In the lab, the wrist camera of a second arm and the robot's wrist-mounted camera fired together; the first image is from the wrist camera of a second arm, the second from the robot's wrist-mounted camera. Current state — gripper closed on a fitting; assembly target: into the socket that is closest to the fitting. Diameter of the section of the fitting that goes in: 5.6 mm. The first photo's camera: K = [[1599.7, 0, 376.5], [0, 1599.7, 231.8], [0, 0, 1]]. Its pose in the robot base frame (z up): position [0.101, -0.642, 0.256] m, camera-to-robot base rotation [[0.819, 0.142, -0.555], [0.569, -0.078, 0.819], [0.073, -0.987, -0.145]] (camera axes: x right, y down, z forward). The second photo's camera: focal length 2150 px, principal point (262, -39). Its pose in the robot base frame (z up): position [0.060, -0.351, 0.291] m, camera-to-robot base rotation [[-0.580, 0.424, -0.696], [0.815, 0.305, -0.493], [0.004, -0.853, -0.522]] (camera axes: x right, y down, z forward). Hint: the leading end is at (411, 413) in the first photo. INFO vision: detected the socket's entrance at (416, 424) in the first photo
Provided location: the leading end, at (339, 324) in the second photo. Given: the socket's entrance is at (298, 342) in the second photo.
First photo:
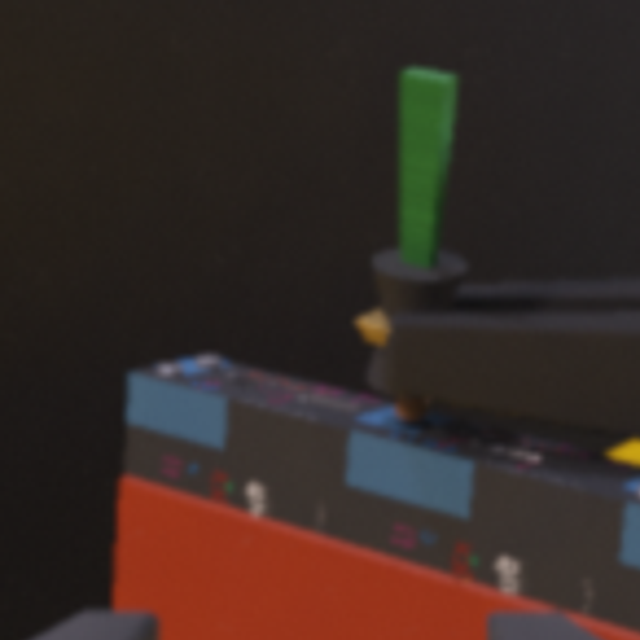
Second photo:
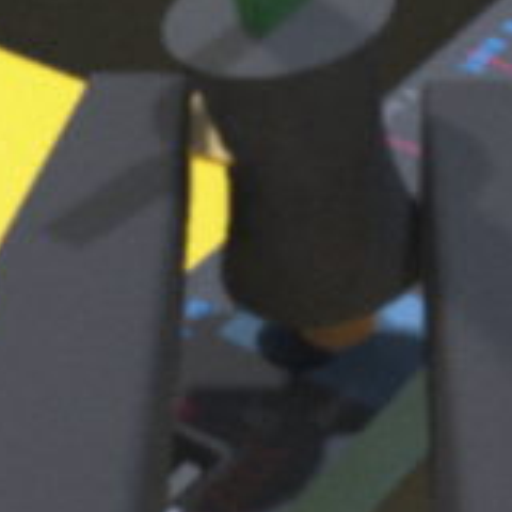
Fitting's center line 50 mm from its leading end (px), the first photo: (426, 131)
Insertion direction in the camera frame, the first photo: [-0.07, 0.99, 0.14]
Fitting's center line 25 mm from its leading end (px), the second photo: (283, 40)
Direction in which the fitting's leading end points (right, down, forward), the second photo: [0.17, 0.86, 0.49]
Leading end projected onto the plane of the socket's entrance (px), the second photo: (339, 335)
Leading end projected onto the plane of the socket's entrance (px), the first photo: (410, 419)
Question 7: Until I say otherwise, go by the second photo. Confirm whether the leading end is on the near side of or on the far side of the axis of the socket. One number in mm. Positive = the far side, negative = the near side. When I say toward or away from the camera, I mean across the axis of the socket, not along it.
0.9
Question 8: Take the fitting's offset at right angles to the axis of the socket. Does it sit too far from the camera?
Yes.
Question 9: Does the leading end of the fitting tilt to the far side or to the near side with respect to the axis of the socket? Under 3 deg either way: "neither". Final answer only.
neither
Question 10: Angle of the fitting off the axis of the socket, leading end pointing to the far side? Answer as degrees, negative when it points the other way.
-2
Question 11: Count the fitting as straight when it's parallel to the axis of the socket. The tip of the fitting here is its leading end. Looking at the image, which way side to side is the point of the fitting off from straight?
Right
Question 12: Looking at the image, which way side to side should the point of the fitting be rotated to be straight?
Left
